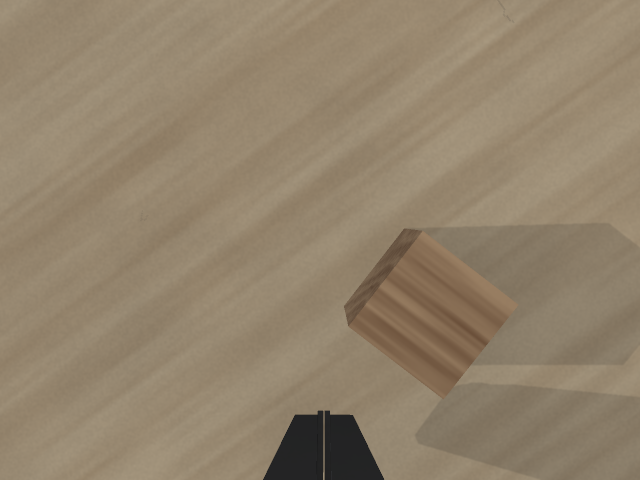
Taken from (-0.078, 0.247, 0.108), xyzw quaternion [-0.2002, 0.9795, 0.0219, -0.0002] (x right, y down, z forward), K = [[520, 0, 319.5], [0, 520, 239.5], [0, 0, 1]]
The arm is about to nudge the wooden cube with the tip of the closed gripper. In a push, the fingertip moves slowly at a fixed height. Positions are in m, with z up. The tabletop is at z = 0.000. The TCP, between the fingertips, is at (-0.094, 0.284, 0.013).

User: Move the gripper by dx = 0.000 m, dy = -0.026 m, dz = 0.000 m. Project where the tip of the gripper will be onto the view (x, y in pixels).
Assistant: (381, 310)

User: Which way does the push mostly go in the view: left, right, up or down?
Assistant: up

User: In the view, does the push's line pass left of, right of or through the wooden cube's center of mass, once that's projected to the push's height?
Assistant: Left of it

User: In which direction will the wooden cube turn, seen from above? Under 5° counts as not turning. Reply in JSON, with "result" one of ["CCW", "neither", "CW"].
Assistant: {"result": "CW"}

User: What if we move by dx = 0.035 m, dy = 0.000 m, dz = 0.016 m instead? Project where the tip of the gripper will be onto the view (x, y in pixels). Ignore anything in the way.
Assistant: (115, 393)

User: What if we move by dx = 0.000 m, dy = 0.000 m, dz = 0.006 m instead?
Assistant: (323, 453)
